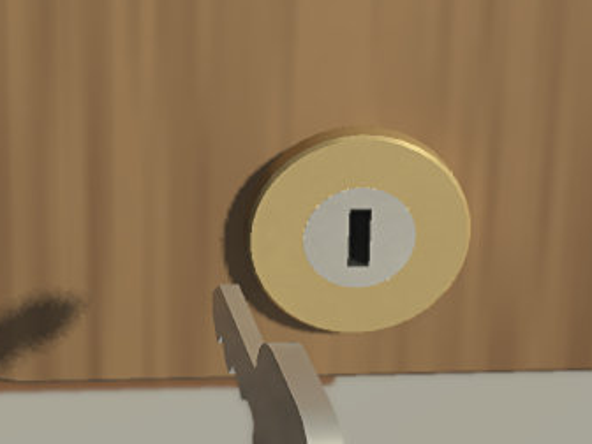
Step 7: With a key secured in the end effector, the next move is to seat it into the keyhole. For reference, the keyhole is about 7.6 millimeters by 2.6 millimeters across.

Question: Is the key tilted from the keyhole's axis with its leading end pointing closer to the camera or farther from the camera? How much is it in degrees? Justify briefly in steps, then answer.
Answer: If it were straight, the key would be seen about 35° from end-on
It's seen about 32° from end-on
Its tail end leans 35 - 32 = 3° closer to the camera, so its leading end points farther from the camera
Final answer: farther, 3 degrees
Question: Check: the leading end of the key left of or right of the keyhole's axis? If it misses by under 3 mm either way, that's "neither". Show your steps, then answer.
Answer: Leading end at (221, 300), keyhole at (359, 237)
Gap along the axis ≈ 10.6 mm
Pushed straight in, it lands at (208, 246)
Its miss has a component of 145.9 px left
Scale that way ≈ 8.65 px/mm
Offset = 145.9 / 8.65 = 16.9 mm
Final answer: left
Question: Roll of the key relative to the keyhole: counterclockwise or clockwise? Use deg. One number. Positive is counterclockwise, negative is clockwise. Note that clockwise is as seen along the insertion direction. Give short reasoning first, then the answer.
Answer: Across its leading end, its midline runs from (212, 300) to (230, 300)
Matched to the keyhole, that would run from (212, 301) to (230, 300)
So it's rolled about 2° clockwise
Final answer: -2
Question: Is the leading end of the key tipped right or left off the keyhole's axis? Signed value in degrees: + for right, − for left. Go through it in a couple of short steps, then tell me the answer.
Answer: Leading end at (221, 300)
20 mm back along its center line: (266, 407)
If it were straight, that would be at (250, 424)
The difference has a component of 19.7 px right
At about 10.37 px/mm, that's 19.7 / 10.37 = 1.9 mm
Its tail end leans asin(1.9 / 20) = 5° that way, so its leading end points left
Final answer: -5
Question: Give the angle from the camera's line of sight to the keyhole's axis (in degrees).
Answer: 34 degrees
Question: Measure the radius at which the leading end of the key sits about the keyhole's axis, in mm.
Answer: 17.5 mm
